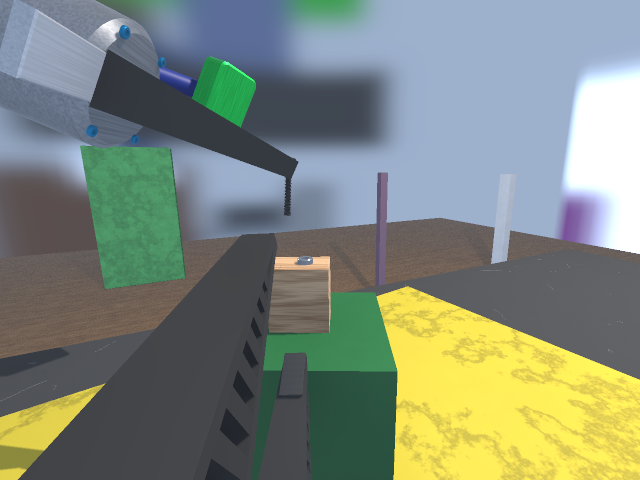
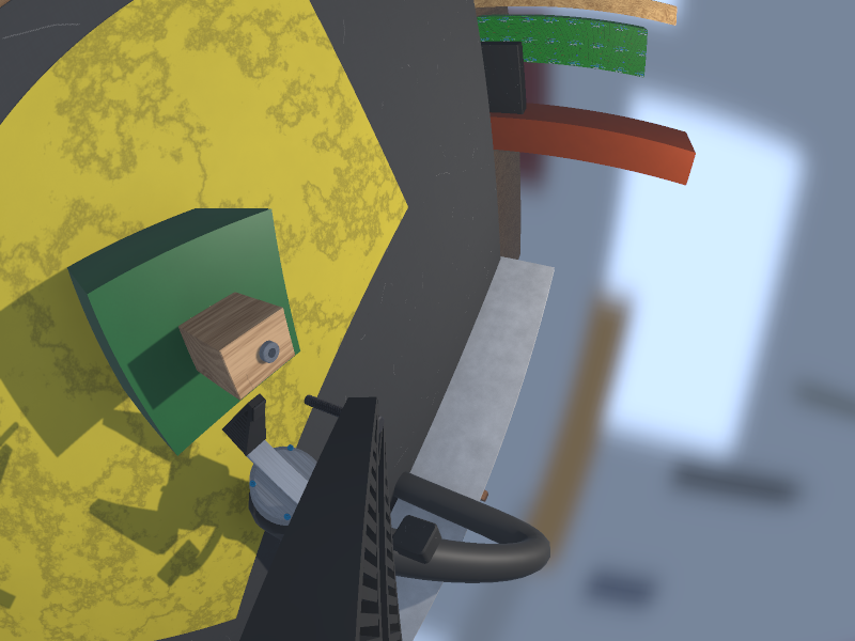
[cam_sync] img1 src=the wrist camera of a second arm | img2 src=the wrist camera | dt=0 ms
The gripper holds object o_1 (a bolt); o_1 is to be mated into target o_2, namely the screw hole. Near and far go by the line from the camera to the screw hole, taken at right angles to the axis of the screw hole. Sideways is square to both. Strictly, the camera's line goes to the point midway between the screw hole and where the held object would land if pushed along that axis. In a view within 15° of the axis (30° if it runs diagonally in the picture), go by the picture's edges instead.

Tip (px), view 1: x=287, y=215
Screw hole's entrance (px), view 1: x=305, y=258
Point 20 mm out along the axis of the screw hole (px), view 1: x=304, y=223
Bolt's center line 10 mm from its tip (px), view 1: x=287, y=196
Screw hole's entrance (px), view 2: x=272, y=353
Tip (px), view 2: x=307, y=399
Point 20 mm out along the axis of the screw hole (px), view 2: x=306, y=368
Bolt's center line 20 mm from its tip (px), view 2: x=353, y=416
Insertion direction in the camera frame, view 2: [-0.90, -0.24, 0.37]
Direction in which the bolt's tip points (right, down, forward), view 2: [-0.92, -0.19, 0.34]
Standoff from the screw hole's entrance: 25.7 mm
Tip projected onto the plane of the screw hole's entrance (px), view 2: x=262, y=376
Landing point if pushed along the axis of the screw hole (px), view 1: x=289, y=261
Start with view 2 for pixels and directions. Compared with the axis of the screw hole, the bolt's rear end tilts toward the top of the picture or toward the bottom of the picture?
Up
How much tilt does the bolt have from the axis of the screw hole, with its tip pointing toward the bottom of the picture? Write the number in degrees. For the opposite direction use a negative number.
4
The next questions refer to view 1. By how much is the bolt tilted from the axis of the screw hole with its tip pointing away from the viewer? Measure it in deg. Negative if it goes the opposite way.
-1
